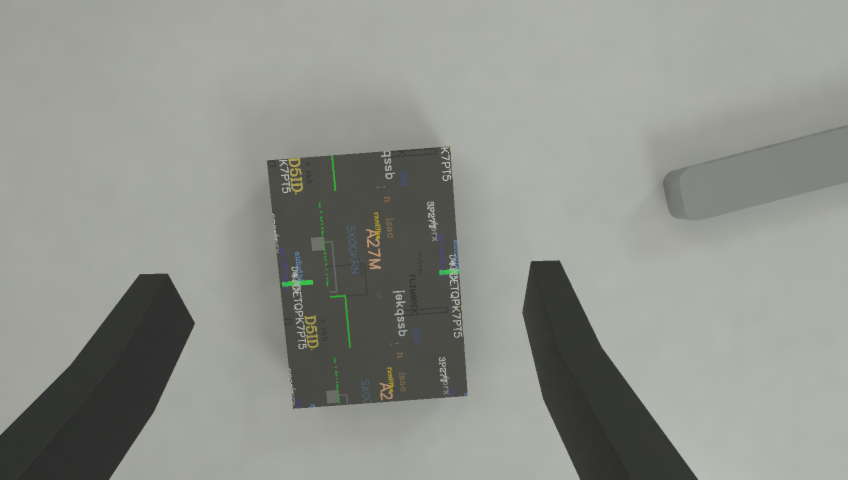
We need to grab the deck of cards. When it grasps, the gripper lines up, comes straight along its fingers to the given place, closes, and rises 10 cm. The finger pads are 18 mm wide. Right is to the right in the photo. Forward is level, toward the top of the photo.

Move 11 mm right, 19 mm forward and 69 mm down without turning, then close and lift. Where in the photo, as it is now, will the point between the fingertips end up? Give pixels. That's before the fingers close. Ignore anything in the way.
(409, 208)

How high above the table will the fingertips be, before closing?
0 mm

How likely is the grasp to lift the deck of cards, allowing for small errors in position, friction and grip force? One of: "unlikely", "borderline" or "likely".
unlikely

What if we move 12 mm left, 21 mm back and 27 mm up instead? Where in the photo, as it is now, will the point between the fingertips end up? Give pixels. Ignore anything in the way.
(268, 436)

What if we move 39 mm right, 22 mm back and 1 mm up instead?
(515, 383)

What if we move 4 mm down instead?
(356, 291)

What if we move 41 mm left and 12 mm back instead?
(186, 341)

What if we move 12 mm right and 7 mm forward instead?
(402, 265)

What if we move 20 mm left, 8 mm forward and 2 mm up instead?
(268, 261)

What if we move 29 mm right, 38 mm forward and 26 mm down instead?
(466, 146)

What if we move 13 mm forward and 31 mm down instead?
(369, 232)
